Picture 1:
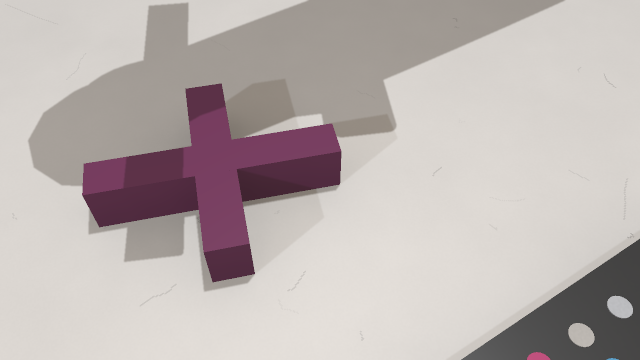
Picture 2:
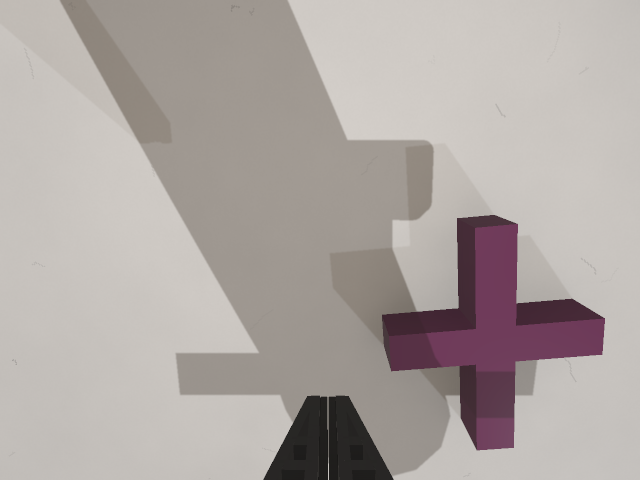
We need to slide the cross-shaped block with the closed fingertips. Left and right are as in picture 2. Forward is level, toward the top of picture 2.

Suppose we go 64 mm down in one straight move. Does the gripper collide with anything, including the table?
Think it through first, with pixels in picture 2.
Path of the gripper's tip: (327, 406) to (327, 312)
Height above the table: 54 mm to -11 mm
After 54 mm, a finger hits the table at (328, 329).
Answer: Yes
